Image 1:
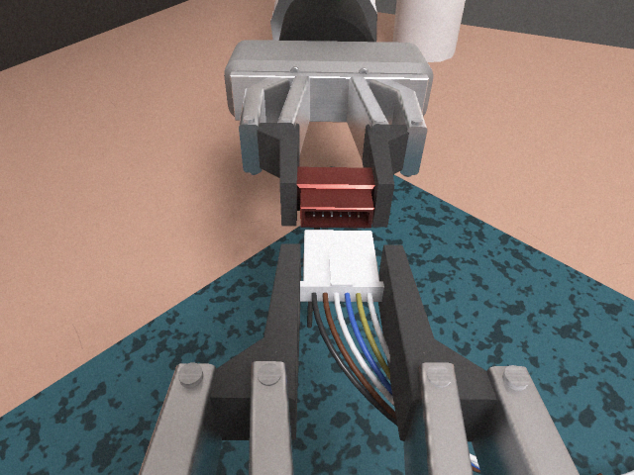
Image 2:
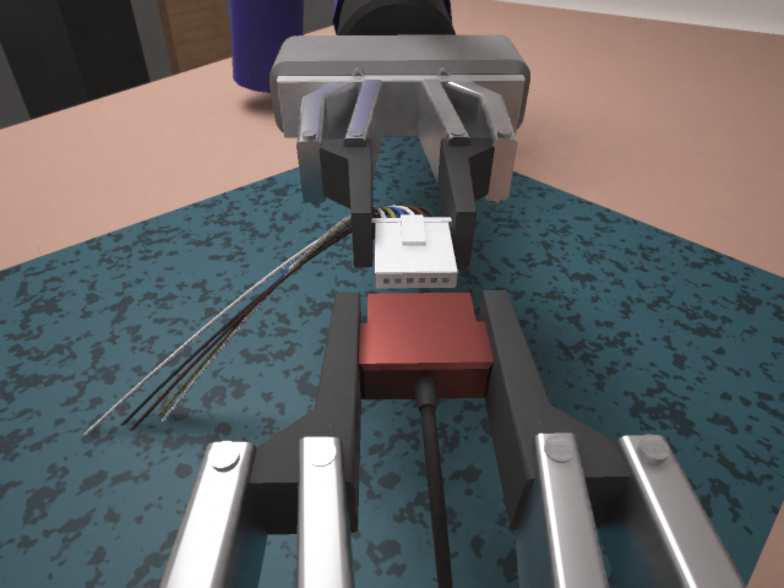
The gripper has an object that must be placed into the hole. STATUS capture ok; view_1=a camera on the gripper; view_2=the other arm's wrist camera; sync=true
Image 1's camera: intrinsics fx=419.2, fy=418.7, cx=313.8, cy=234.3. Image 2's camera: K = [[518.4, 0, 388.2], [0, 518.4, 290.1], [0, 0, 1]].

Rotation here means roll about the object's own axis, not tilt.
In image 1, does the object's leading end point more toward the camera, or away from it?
away
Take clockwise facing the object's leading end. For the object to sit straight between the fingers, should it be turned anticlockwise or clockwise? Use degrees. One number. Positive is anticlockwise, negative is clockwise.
0
